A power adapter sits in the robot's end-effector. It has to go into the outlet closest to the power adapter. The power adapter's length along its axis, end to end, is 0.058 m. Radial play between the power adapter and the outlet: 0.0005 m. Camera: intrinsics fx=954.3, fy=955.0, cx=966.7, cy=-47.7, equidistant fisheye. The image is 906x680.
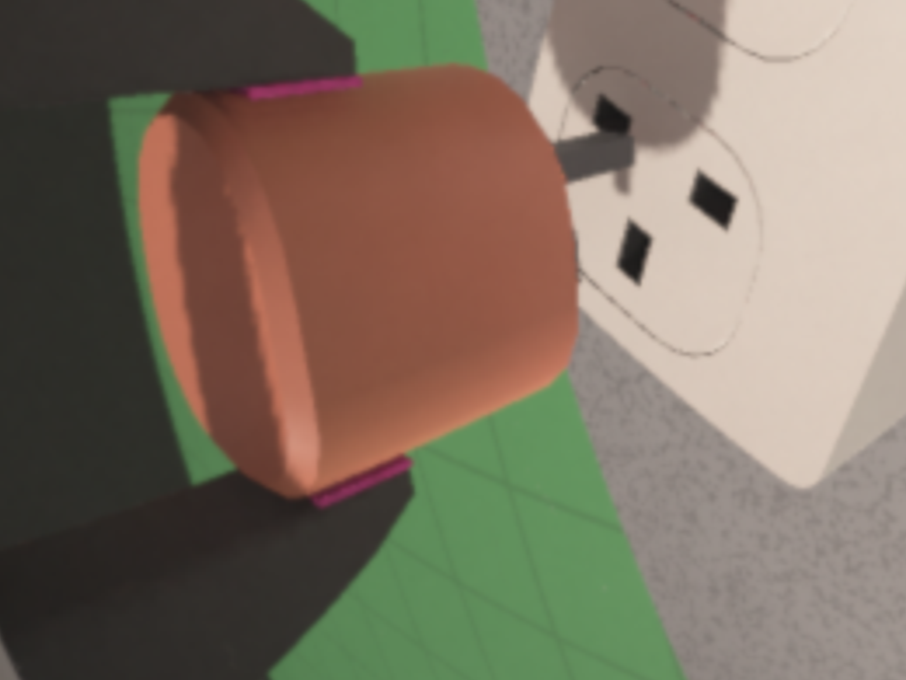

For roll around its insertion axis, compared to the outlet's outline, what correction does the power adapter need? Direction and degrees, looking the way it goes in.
Clockwise 24°
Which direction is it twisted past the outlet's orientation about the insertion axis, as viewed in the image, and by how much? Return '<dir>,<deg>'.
counterclockwise,24
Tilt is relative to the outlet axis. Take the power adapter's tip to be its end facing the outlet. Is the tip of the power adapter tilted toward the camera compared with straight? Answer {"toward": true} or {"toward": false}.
{"toward": false}
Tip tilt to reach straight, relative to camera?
5° toward the camera.
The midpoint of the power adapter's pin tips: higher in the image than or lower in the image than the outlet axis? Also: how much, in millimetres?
4.3 mm higher
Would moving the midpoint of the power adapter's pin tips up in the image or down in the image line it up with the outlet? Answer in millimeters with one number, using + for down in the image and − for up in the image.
4.3
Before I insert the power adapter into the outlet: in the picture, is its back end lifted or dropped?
Dropped
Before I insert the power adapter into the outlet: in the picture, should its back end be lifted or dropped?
Lifted
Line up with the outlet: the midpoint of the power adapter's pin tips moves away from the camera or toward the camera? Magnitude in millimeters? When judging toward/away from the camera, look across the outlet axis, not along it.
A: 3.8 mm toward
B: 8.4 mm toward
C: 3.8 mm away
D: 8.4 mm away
A
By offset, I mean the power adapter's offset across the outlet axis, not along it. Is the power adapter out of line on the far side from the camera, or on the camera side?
On the far side from the camera, 3.8 mm.
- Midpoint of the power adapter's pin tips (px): (567,203)
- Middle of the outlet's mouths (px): (644,212)
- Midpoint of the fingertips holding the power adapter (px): (345,267)
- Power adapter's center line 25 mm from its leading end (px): (432,242)
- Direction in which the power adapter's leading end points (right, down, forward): [0.36, 0.00, 0.93]
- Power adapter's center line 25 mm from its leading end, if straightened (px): (422,239)
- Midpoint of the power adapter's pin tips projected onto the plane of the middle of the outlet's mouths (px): (620,189)
